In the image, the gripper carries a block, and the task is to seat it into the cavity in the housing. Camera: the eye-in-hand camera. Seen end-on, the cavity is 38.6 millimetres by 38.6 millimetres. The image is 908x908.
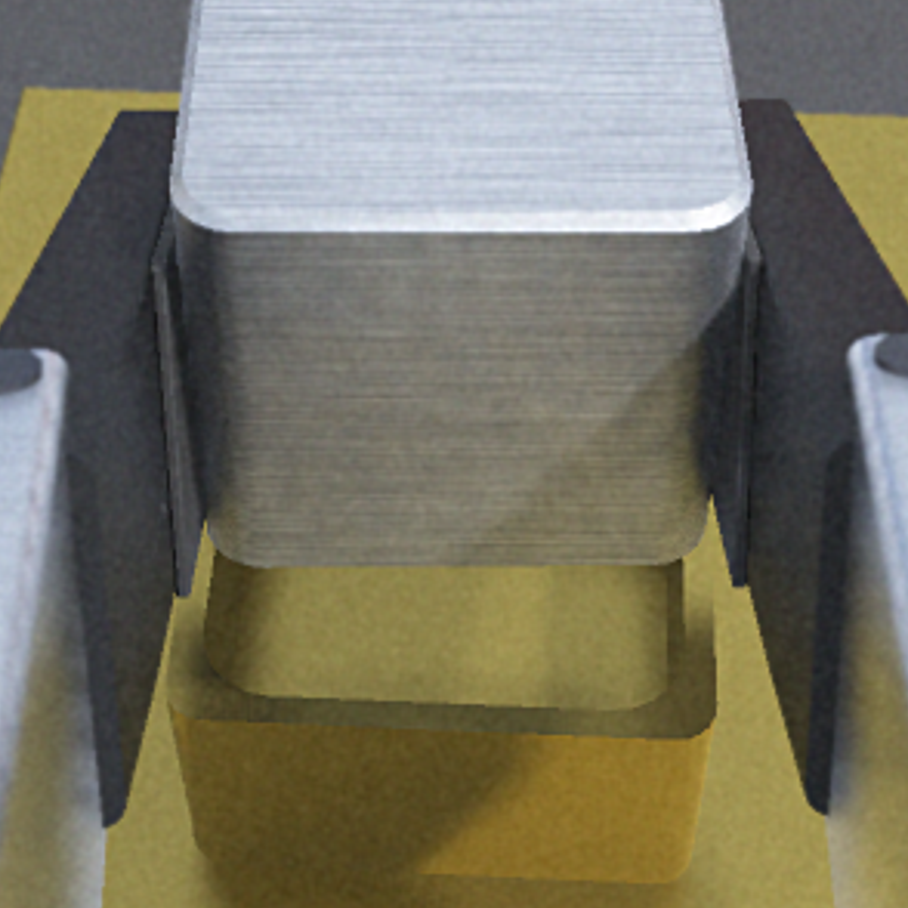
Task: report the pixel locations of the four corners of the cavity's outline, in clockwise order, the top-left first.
(249, 318), (677, 334), (687, 713), (193, 692)

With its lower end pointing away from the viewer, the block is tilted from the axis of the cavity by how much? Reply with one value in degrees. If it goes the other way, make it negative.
-5

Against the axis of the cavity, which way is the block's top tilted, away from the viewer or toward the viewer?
away

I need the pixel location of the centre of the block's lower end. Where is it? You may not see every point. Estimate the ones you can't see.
(454, 390)

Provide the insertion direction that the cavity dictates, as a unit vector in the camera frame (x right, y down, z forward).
[0.00, 0.66, 0.75]

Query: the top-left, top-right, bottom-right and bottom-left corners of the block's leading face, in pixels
(242, 240), (658, 239), (698, 563), (214, 566)

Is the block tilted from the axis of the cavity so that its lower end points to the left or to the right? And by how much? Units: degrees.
left, 1°

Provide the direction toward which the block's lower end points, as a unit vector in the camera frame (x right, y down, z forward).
[-0.01, 0.73, 0.68]

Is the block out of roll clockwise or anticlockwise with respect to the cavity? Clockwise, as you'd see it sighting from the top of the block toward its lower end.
anticlockwise

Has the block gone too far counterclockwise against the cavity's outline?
Yes

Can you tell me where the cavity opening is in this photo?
(451, 501)

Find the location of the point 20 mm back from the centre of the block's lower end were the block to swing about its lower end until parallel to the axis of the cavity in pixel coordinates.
(453, 207)

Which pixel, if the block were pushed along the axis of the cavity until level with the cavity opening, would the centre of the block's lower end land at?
(454, 549)

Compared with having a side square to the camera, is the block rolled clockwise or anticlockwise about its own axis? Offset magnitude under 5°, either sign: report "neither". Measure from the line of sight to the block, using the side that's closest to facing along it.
neither

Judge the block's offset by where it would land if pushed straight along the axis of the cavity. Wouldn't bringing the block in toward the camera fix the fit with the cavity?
No

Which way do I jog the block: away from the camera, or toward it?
away

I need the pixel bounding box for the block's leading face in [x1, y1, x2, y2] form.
[214, 239, 698, 566]
